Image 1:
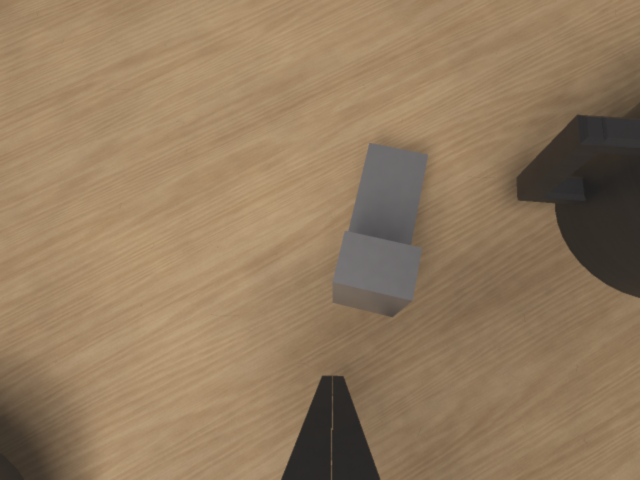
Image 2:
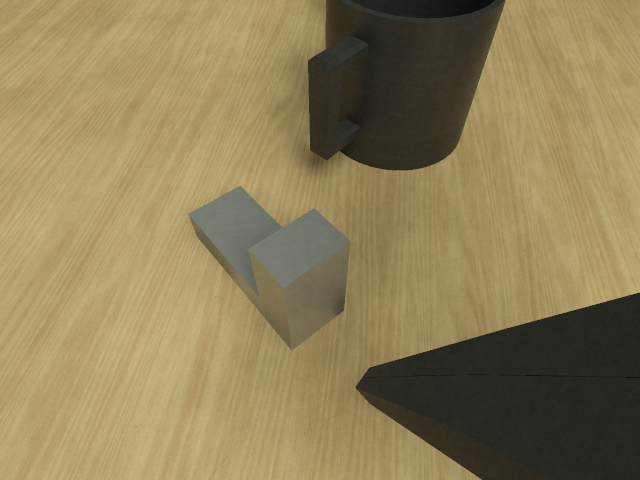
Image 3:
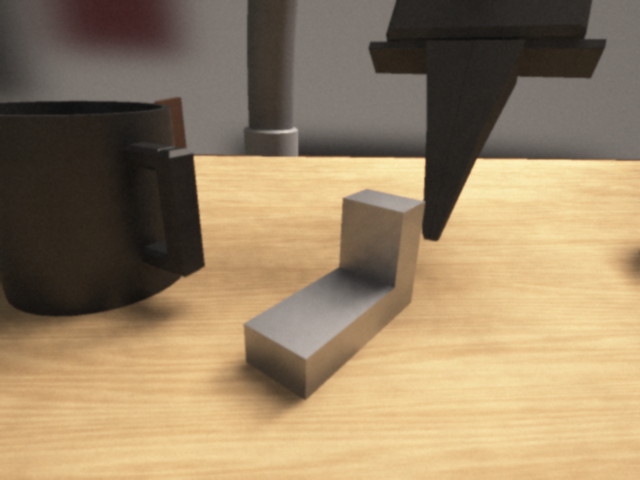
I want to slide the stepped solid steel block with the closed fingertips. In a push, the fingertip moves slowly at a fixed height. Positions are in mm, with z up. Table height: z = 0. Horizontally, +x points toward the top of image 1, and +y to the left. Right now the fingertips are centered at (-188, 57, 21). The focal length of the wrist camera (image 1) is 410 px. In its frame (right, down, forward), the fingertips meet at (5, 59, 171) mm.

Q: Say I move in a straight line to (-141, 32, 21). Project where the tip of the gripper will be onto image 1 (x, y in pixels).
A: (387, 270)

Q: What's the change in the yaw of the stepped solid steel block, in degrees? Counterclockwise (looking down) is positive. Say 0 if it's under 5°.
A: 13

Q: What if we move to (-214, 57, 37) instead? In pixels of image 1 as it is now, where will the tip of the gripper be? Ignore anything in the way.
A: (333, 458)

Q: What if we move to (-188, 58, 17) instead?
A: (330, 380)
